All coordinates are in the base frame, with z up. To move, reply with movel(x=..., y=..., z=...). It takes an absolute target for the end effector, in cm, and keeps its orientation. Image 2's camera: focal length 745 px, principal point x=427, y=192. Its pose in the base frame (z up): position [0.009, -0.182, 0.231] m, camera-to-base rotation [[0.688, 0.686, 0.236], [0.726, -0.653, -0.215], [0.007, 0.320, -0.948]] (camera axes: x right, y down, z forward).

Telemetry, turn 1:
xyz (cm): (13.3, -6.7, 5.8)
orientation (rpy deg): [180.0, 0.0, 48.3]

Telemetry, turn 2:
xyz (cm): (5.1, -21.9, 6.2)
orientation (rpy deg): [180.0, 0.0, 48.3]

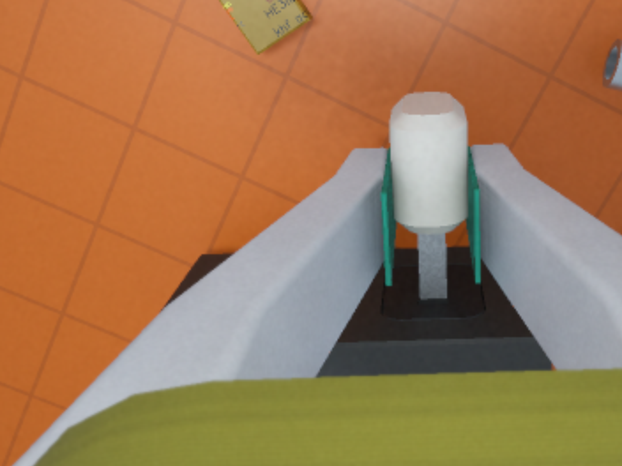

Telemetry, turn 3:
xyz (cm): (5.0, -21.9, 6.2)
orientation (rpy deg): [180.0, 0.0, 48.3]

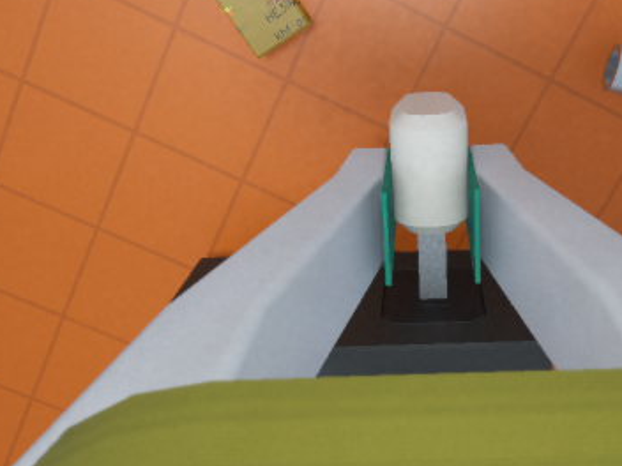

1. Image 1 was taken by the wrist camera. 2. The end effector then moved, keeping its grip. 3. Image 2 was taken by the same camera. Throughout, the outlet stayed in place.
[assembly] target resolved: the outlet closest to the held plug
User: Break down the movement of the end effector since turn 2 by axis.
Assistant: (-0.1, 0.0, 0.0)

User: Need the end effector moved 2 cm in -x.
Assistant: movel(x=3.0, y=-21.9, z=6.2)
